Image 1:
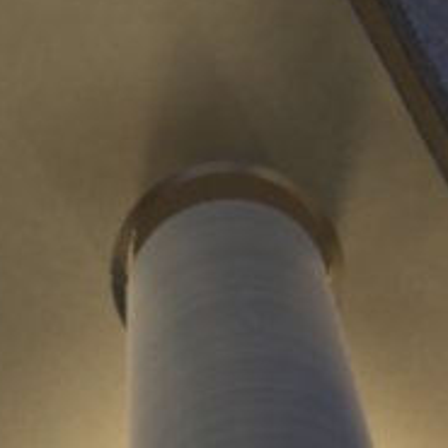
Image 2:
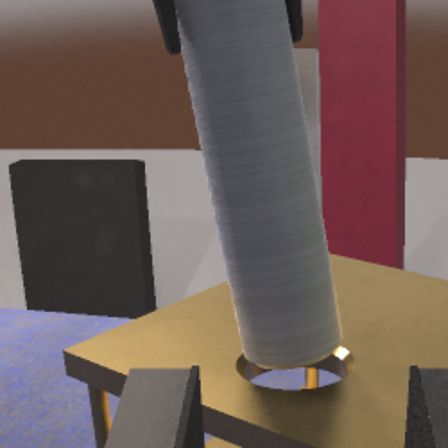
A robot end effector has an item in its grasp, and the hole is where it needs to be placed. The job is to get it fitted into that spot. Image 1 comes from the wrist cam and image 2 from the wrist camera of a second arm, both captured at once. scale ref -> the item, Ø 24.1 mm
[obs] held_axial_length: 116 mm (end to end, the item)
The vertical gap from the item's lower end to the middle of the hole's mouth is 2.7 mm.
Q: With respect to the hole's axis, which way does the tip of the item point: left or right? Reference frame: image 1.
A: Left
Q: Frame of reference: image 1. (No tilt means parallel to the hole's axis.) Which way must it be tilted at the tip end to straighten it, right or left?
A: right
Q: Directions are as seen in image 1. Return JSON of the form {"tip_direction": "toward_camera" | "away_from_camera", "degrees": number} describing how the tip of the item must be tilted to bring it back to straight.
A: {"tip_direction": "away_from_camera", "degrees": 4}
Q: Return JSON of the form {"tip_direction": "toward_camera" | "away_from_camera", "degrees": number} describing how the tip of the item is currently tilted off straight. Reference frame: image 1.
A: {"tip_direction": "toward_camera", "degrees": 4}
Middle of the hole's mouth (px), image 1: [228, 275]
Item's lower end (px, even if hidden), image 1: [226, 286]
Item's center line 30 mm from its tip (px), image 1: [244, 415]
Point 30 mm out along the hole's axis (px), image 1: [209, 378]
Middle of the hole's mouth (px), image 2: [295, 362]
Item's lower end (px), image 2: [294, 352]
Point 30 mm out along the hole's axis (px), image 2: [292, 243]
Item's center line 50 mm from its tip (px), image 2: [256, 147]
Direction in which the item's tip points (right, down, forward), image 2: [0.17, 0.91, 0.38]
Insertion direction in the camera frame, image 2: [0.02, 0.91, 0.42]
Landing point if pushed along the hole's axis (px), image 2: [294, 362]
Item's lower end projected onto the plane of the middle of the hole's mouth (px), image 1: [227, 278]
